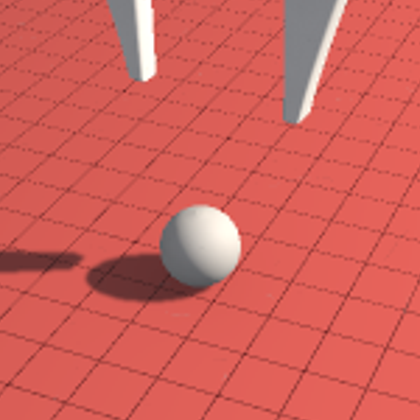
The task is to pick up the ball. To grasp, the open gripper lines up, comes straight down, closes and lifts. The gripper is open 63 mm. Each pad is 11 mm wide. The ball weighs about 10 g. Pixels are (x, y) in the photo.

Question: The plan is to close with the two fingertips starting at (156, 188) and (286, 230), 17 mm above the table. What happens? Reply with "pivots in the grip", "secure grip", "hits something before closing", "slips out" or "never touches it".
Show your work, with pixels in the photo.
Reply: Way in: clear.
Between the pads: nothing. They close 4 mm to the side of it.
Answer: never touches it
